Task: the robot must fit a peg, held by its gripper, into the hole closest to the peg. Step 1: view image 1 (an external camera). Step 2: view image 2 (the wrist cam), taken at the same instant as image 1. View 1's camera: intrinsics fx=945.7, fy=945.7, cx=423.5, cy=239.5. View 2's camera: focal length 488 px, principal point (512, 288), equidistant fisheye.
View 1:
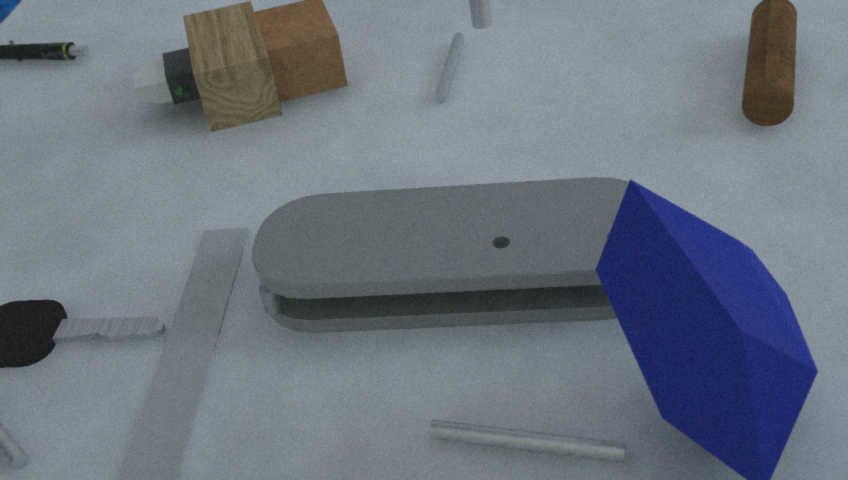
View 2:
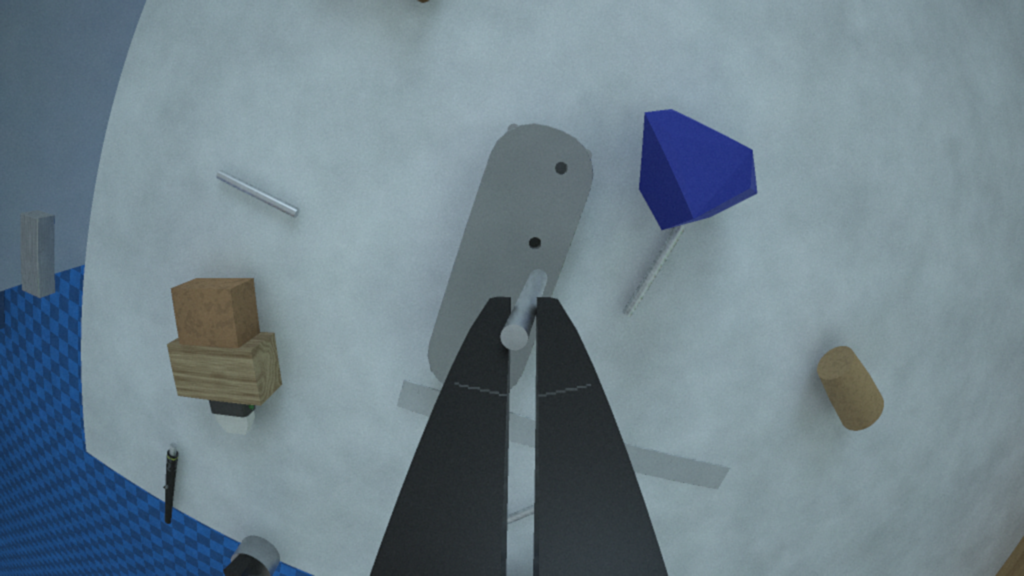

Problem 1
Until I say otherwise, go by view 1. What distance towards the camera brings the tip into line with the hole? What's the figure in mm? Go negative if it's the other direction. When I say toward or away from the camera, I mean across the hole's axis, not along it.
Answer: +2.2

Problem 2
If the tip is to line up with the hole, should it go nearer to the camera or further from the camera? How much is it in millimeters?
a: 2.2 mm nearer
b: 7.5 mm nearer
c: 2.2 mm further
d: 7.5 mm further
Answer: a

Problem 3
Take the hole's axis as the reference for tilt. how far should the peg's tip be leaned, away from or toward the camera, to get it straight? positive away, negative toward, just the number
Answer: +7.8°

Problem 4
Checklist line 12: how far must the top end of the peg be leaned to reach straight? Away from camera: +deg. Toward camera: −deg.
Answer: -7.8°
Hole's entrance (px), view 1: (500, 242)
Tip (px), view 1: (482, 25)
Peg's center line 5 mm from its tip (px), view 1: (479, 4)
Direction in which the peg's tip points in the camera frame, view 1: [0.15, 0.84, 0.52]
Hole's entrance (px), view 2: (535, 243)
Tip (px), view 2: (538, 277)
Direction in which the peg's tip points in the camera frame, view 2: [0.14, -0.24, 0.96]
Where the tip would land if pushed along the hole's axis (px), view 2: (529, 242)
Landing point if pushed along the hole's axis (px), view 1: (498, 237)

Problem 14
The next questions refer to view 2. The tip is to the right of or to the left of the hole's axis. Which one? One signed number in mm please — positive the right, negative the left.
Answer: -2.3

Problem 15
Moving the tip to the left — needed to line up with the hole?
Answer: No
